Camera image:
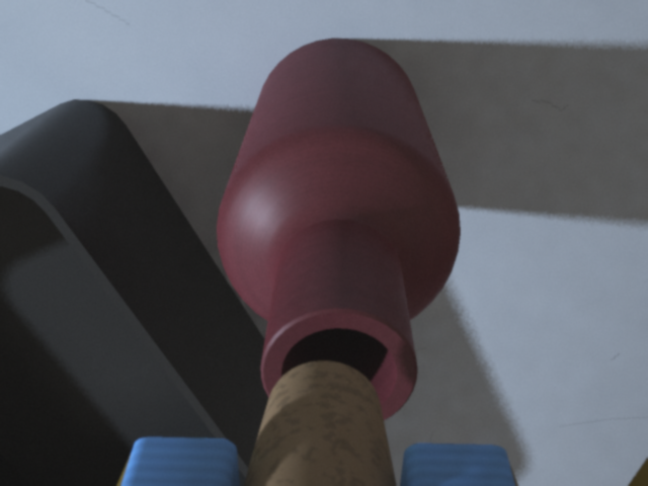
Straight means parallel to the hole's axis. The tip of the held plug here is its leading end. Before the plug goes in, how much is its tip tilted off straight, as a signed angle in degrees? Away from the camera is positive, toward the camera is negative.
+12°

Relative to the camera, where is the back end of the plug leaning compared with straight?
Toward the camera

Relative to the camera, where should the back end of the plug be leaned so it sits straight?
Away from the camera

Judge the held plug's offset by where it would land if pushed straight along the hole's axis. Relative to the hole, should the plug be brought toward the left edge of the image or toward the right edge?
It should be brought toward the right edge.

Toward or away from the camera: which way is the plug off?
Toward the camera
